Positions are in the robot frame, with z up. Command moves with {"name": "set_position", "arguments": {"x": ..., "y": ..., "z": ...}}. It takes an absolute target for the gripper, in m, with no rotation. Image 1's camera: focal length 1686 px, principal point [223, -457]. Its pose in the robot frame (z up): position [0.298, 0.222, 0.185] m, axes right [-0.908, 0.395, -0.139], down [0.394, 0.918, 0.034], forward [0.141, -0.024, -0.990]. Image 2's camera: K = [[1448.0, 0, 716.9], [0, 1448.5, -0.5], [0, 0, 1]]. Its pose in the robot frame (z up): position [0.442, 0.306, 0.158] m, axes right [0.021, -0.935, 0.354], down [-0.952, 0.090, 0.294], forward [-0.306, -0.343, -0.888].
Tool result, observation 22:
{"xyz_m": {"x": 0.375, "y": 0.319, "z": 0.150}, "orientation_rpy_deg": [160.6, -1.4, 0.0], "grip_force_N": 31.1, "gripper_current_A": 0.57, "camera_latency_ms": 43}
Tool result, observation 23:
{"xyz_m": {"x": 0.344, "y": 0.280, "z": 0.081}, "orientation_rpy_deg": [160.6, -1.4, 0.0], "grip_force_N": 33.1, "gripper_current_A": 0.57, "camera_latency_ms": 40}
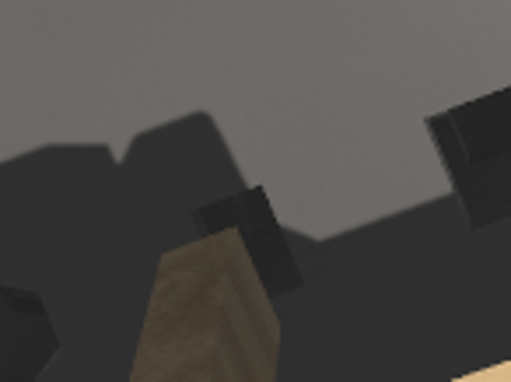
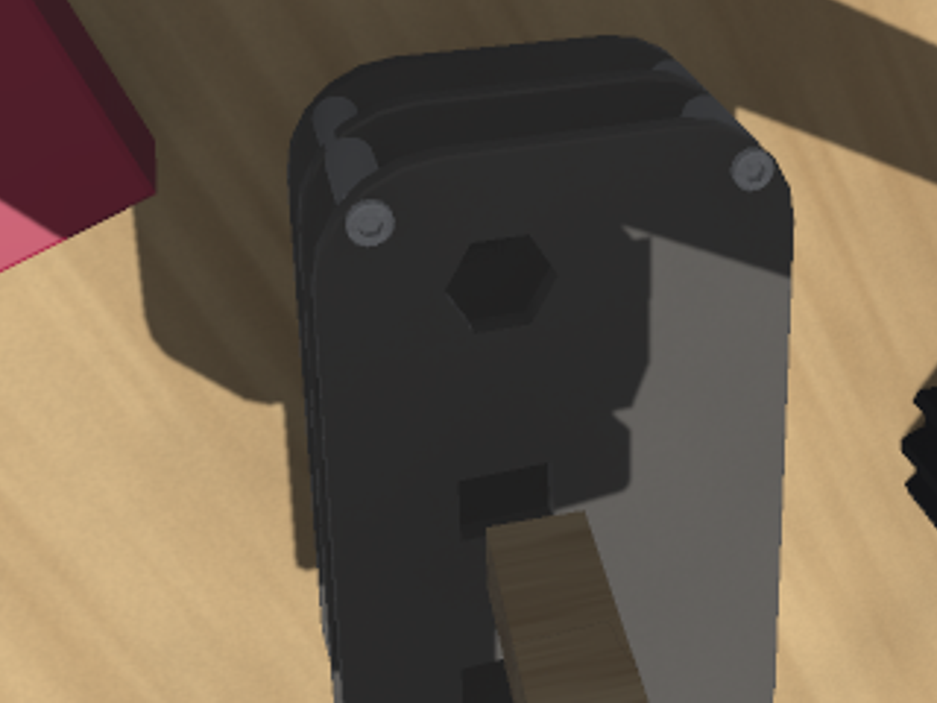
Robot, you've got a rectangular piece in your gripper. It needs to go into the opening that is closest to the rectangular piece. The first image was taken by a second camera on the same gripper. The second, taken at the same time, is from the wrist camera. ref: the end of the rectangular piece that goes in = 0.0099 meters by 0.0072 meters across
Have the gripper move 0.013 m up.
{"name": "set_position", "arguments": {"x": 0.344, "y": 0.280, "z": 0.094}}
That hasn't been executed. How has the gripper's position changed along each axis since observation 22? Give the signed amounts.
{"x": -0.031, "y": -0.039, "z": -0.069}
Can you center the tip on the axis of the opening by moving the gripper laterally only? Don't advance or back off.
{"name": "set_position", "arguments": {"x": 0.343, "y": 0.281, "z": 0.081}}
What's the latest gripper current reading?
0.57 A
